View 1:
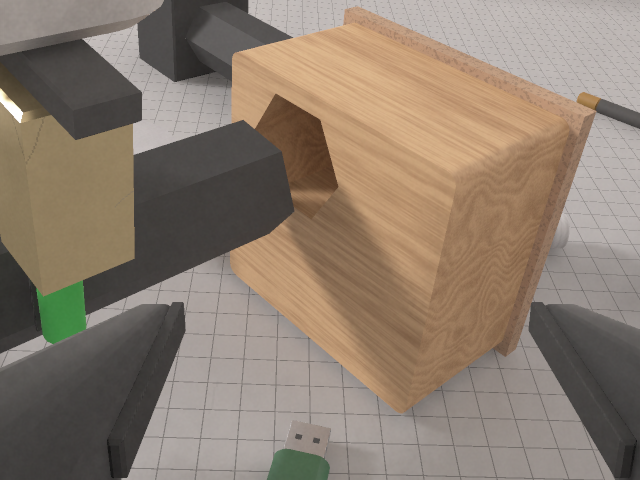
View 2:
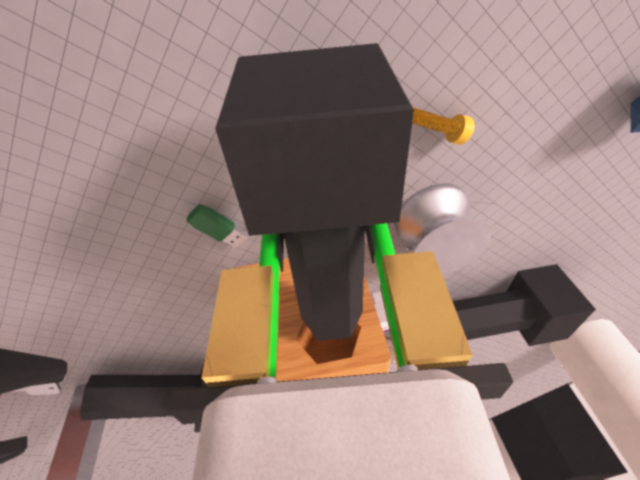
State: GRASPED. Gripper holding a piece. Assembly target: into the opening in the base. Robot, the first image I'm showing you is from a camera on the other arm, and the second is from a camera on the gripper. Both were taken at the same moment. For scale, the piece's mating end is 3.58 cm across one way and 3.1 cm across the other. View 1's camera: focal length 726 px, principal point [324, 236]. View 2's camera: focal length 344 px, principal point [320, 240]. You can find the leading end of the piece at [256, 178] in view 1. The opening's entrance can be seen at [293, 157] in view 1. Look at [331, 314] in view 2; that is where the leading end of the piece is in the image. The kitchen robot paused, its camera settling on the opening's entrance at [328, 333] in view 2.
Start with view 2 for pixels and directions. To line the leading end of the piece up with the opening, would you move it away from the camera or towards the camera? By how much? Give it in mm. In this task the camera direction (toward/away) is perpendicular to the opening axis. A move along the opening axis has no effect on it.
5 mm towards
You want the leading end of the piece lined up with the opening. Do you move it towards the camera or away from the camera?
towards
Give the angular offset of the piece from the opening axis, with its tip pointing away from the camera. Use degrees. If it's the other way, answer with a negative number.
0
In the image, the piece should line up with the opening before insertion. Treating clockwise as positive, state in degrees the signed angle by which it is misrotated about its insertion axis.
+7°
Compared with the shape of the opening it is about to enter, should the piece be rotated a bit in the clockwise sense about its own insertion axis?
No
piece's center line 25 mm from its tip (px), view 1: [186, 205]
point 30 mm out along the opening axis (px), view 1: [211, 188]
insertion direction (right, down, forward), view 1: [0.74, -0.35, 0.58]
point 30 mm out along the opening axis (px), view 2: [325, 305]
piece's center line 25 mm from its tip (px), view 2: [329, 289]
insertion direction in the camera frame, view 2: [0.07, 0.69, 0.72]
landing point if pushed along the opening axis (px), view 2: [332, 325]
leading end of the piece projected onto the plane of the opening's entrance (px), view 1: [285, 166]
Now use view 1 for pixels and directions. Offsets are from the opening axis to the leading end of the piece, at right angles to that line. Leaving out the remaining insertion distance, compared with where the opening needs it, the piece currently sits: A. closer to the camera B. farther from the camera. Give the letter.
B
